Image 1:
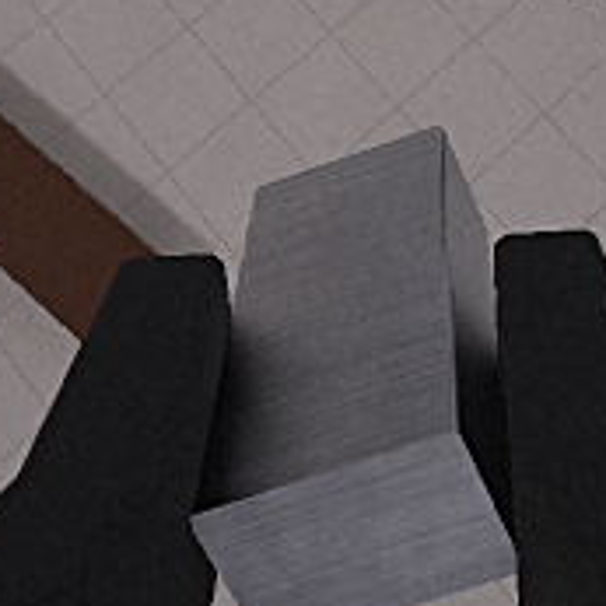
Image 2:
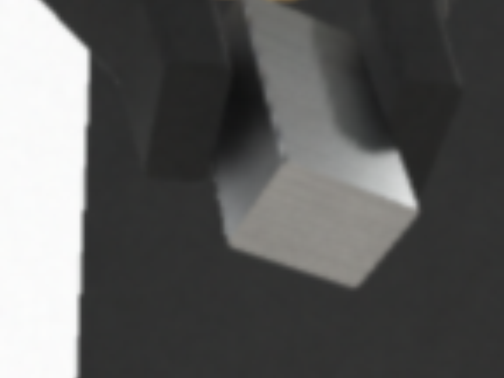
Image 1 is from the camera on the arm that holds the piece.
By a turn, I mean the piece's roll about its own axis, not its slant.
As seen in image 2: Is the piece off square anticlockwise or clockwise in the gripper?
clockwise
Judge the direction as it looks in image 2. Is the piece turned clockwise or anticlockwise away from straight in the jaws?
clockwise
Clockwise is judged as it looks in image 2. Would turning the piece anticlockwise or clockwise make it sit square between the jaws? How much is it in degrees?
anticlockwise, 18 degrees
